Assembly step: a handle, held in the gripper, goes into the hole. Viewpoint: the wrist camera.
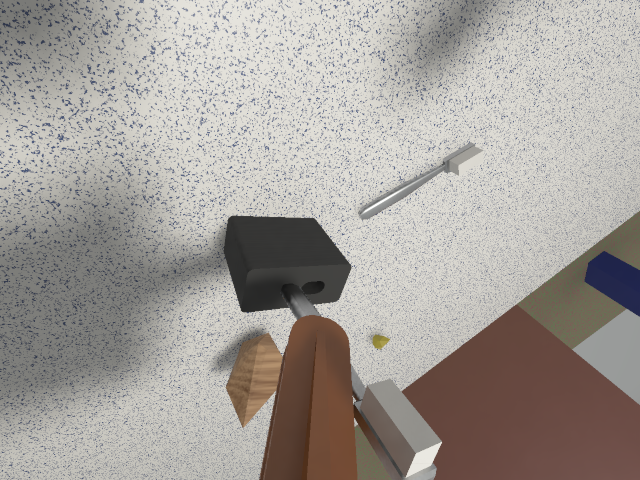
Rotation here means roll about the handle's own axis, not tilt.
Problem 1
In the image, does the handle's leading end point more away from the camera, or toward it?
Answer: Away
